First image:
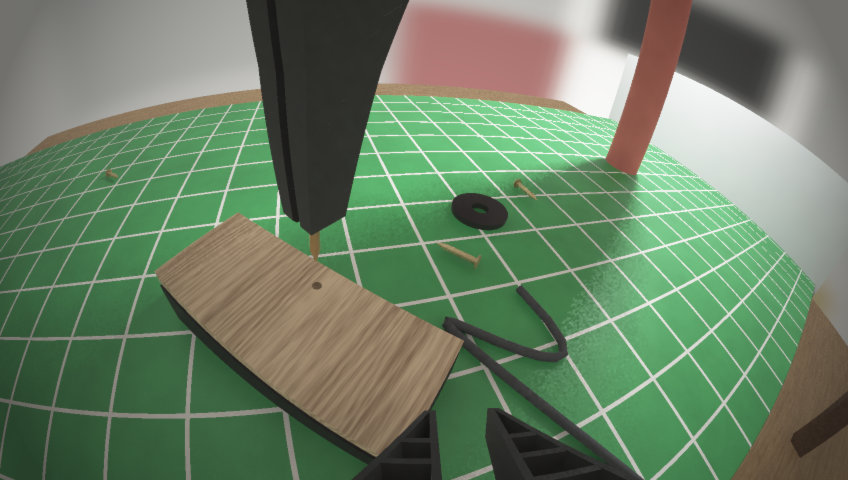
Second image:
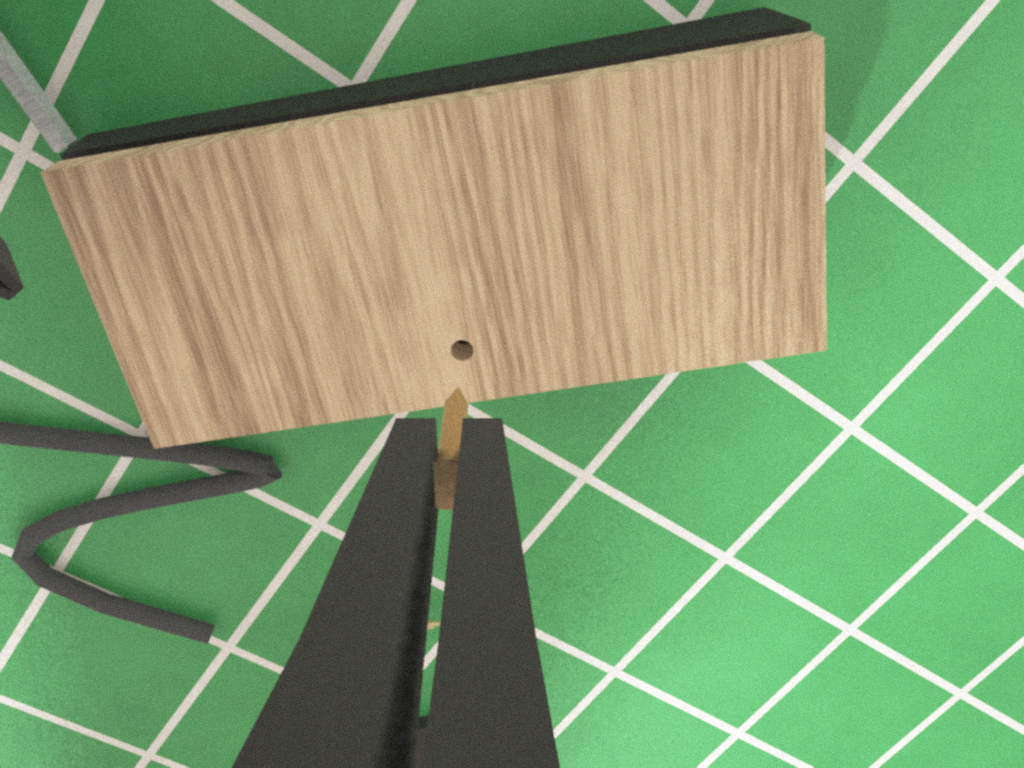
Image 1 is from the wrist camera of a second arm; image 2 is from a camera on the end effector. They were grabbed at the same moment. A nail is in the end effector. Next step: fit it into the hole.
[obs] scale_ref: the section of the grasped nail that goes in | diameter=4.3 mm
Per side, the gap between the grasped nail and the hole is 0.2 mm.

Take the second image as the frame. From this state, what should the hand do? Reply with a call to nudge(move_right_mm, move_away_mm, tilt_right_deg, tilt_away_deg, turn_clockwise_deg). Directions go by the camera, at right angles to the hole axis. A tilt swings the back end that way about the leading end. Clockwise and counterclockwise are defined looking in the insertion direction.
nudge(0.0, 0.0, 0, 0, 0)
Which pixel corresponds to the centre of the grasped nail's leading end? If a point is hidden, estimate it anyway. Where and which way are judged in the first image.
(315,261)
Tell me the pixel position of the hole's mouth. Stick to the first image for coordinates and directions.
(317,285)
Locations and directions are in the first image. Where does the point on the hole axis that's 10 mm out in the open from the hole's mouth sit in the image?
(316,270)
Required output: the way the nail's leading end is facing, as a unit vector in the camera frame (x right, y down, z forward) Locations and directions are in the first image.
[-0.19, 0.74, 0.64]
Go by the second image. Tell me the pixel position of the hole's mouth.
(461,350)
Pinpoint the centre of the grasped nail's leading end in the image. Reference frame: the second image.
(458,388)
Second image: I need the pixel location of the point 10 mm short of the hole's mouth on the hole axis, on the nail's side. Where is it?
(459,374)
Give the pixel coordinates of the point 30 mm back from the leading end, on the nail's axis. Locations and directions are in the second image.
(448,483)
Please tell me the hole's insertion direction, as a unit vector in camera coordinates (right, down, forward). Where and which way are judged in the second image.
[0.00, -0.48, 0.88]
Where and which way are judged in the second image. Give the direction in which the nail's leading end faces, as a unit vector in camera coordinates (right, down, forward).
[0.00, -0.48, 0.88]
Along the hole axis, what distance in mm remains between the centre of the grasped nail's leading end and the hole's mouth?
16 mm
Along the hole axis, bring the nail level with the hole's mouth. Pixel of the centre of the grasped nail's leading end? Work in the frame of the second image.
(461,350)
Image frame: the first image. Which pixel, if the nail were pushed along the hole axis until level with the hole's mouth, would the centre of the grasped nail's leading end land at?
(317,285)
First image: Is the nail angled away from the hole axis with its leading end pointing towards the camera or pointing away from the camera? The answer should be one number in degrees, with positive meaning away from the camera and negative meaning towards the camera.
0.0
